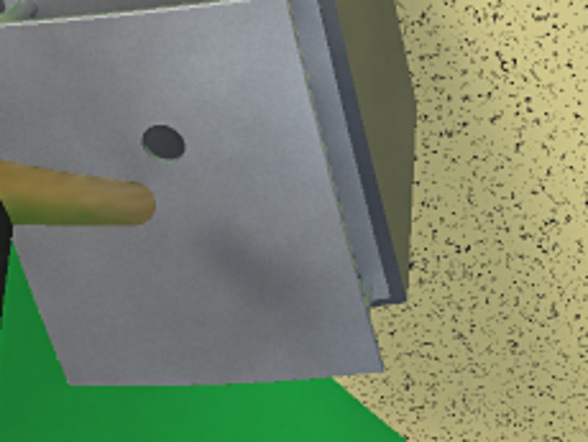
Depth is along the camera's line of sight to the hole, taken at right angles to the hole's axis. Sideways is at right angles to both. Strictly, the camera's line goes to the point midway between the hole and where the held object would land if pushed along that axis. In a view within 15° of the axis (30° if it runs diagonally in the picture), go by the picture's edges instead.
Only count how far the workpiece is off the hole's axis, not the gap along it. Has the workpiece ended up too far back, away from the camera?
Yes
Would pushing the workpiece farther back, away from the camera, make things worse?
Yes
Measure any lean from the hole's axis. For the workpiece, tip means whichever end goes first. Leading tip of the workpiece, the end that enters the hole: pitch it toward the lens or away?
Toward the lens
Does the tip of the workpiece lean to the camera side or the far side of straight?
It leans to the far side, by 28°.
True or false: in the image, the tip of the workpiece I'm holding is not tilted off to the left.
True
